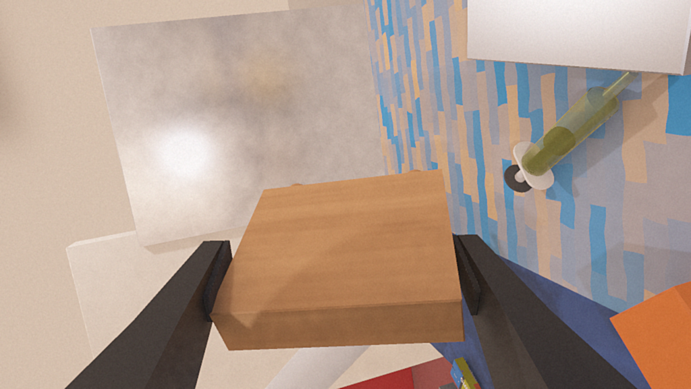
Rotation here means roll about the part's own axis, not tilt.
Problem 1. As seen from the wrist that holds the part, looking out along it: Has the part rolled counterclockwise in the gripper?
Yes
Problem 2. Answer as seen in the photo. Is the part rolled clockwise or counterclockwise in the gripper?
Counterclockwise
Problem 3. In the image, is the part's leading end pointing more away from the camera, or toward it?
Away
